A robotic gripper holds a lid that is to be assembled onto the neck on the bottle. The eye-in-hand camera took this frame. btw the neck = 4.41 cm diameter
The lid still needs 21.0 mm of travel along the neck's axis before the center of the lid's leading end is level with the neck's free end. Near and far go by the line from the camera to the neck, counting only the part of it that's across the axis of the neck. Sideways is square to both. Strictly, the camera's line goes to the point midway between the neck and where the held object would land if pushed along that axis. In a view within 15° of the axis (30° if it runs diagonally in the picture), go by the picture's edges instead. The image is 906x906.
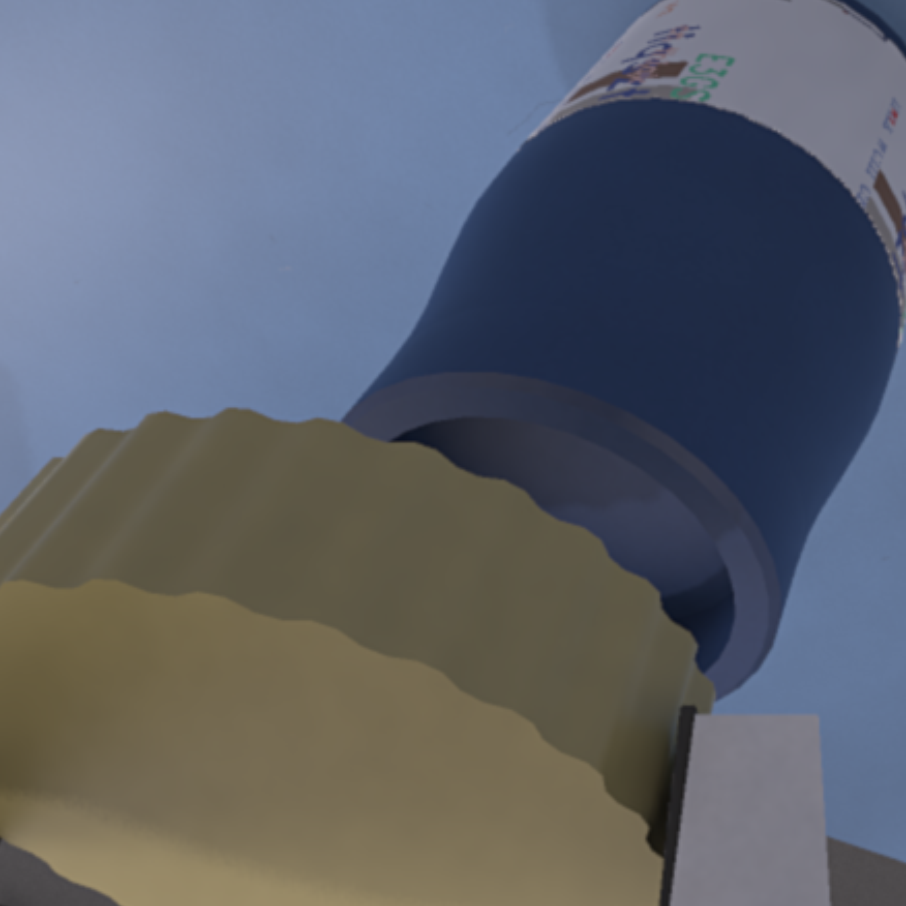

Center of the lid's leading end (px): (377, 663)
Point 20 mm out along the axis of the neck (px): (441, 761)

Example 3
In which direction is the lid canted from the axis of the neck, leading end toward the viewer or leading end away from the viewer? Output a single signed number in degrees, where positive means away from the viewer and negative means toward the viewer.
-1.9

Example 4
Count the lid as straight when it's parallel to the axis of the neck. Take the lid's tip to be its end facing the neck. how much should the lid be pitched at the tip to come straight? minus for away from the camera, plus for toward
-1.9°

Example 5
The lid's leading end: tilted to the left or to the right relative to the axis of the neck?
Left
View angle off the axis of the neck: 52.8°
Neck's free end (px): (542, 572)

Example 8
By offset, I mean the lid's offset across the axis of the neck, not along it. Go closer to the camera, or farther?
Farther.

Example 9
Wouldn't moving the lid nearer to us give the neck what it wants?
No
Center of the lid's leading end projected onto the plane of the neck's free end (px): (502, 466)
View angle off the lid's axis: 61.3°
